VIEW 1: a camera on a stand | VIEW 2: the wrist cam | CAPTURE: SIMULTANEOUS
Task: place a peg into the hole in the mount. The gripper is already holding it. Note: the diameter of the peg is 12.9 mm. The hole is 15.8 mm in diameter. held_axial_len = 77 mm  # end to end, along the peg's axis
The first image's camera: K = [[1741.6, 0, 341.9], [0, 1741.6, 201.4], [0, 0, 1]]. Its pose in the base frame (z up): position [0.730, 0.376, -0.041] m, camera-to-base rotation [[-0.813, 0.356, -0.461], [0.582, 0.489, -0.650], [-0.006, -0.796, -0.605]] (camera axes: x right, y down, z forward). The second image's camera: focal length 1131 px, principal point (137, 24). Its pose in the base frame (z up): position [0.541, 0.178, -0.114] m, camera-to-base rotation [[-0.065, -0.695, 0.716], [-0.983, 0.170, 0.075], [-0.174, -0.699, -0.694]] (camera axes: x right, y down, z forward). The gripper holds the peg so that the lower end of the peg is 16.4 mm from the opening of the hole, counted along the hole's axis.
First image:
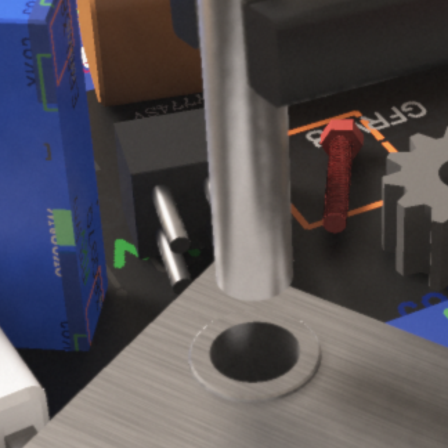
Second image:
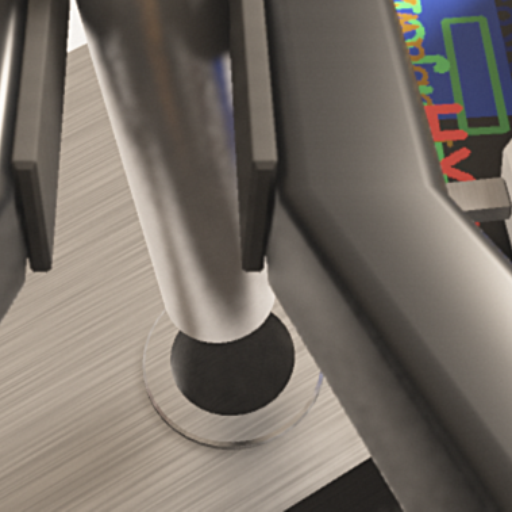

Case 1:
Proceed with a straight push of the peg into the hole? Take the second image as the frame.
Yes. It's lined up and straight, so push it straight in.
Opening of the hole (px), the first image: (254, 351)
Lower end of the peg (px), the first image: (254, 275)
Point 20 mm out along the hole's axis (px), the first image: (250, 262)
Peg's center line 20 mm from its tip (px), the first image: (249, 180)
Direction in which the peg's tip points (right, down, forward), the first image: [0.01, 0.80, 0.60]
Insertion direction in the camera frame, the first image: [0.01, 0.80, 0.60]
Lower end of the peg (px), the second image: (219, 291)
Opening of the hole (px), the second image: (232, 356)
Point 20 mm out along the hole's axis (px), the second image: (211, 268)
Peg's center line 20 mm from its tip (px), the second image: (195, 186)
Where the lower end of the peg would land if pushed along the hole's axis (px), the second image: (235, 361)
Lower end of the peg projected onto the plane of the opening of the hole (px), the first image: (258, 348)
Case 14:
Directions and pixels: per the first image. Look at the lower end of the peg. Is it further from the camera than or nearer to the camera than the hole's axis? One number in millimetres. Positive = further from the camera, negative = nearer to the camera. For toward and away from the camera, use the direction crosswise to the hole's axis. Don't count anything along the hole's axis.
0.7
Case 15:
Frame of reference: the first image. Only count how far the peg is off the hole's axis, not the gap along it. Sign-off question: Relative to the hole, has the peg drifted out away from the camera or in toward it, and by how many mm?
Out away from the camera, 0.7 mm
